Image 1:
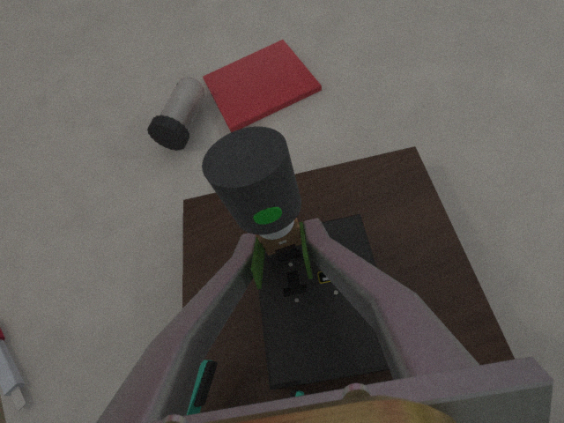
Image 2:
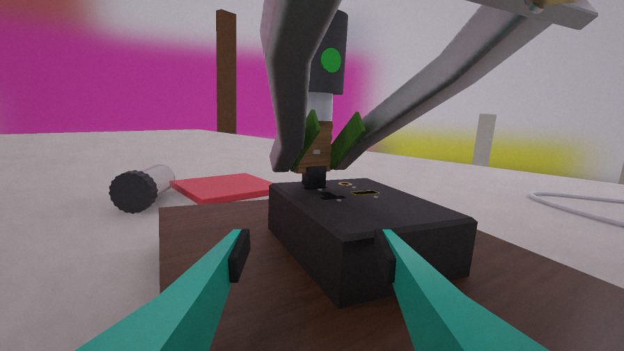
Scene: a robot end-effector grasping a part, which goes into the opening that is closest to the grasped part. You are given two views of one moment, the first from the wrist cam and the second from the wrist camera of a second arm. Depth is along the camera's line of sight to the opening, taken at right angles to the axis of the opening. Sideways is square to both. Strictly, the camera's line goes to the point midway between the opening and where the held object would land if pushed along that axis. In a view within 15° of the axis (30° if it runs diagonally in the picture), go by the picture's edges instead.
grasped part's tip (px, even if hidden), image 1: [286, 249]
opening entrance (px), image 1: [287, 249]
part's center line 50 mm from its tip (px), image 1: [265, 202]
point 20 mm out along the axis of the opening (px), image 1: [281, 233]
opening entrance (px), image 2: [312, 185]
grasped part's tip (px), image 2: [310, 185]
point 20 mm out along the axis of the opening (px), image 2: [314, 145]
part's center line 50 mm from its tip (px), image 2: [316, 81]
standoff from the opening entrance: 0.2 mm
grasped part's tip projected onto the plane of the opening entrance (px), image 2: [310, 186]
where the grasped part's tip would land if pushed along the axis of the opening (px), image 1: [286, 249]
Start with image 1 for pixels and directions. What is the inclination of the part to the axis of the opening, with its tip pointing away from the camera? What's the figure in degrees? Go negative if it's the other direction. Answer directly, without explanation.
0.0
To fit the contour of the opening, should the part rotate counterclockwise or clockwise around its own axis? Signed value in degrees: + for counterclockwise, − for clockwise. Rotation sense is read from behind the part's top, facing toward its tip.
-7.9
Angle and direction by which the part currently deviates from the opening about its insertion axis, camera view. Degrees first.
7.9° counterclockwise
